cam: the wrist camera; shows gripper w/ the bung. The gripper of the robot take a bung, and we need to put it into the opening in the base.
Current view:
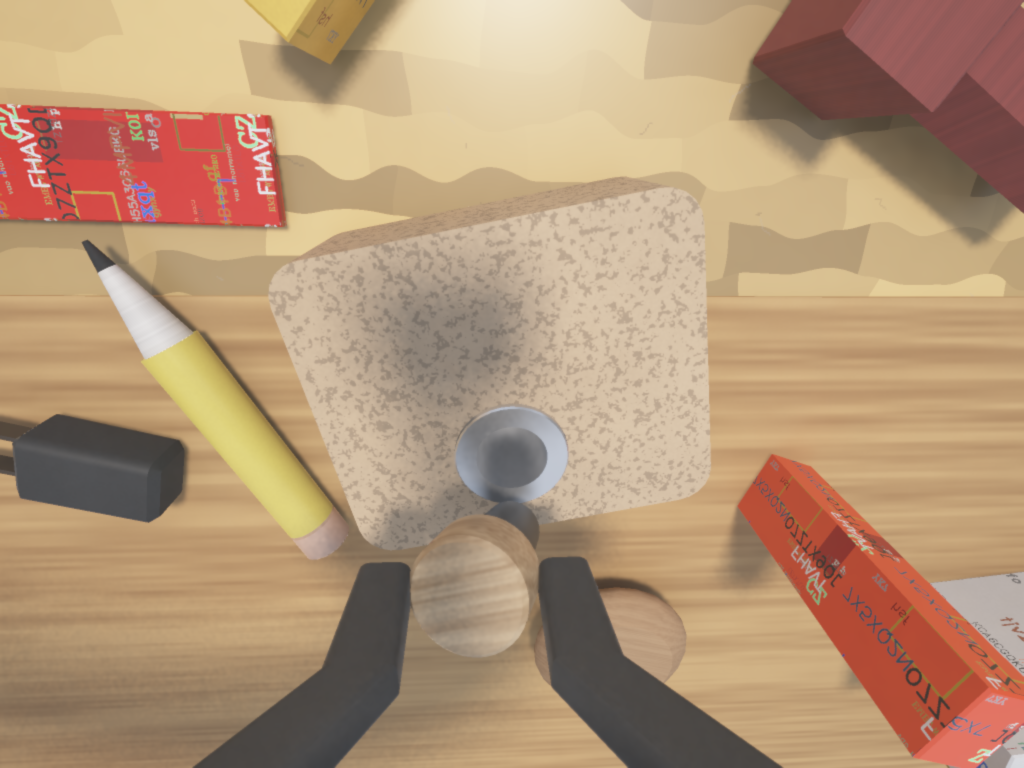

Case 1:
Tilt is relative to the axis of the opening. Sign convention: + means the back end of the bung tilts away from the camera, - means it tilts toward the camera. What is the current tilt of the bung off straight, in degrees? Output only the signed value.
-20

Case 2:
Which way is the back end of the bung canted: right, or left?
It's canted left.

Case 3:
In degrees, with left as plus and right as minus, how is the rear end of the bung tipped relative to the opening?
+15°

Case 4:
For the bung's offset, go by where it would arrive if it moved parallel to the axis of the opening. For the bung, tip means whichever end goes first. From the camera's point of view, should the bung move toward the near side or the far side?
Toward the near side.

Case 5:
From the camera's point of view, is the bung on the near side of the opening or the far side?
The far side.

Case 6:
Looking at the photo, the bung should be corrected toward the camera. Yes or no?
Yes

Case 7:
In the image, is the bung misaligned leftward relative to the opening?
Yes
